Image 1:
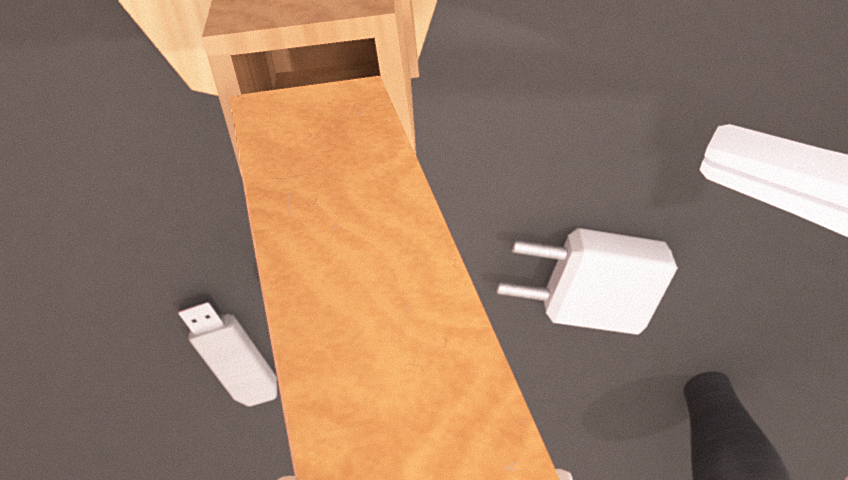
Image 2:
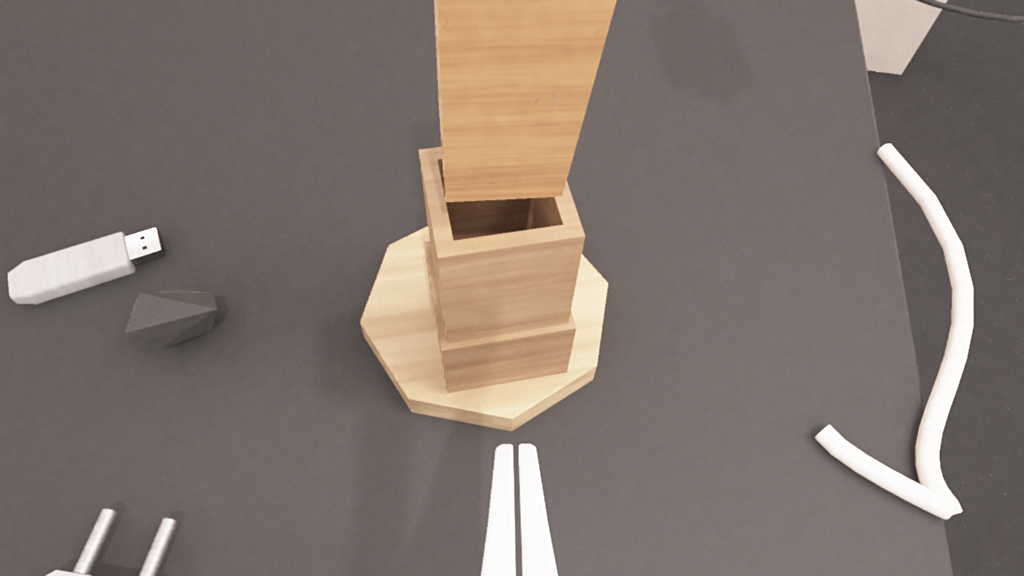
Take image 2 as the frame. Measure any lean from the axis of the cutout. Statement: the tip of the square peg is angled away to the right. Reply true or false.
false
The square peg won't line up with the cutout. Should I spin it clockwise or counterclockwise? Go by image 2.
Spin it 6° counterclockwise.
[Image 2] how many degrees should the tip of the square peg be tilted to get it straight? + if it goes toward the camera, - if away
+11°
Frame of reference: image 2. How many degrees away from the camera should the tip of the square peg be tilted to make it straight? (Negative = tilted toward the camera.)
-11°
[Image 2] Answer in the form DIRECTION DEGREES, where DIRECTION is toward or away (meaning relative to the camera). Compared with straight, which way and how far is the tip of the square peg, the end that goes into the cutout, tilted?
away 11
